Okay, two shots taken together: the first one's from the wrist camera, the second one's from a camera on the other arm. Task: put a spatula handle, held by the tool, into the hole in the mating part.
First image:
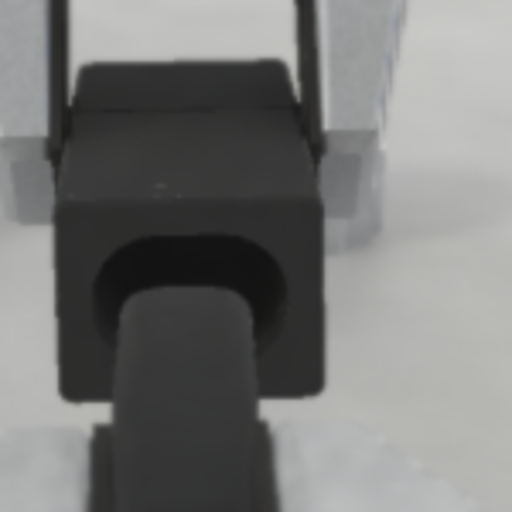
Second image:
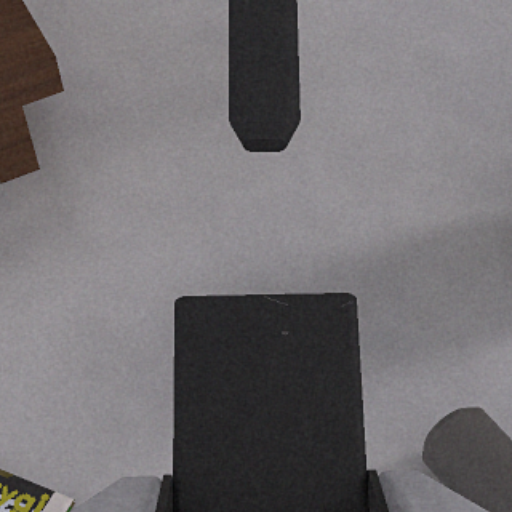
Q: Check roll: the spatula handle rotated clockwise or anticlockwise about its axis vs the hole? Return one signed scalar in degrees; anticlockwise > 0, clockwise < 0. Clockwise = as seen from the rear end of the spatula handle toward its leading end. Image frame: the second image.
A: 0

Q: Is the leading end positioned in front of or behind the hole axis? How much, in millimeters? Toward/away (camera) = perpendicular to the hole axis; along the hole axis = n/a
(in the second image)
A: In front, 6 mm
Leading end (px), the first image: (185, 304)
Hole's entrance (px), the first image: (190, 302)
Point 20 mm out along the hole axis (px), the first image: (192, 374)
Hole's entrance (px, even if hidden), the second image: (266, 327)
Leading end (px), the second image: (265, 145)
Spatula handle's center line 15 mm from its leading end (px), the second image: (263, 52)
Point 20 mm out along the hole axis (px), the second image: (262, 192)
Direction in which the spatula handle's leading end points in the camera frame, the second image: [0.02, 0.91, -0.41]
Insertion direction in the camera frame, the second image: [0.03, 0.91, -0.41]
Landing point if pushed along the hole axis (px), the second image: (269, 302)
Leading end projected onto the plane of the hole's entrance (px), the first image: (183, 228)
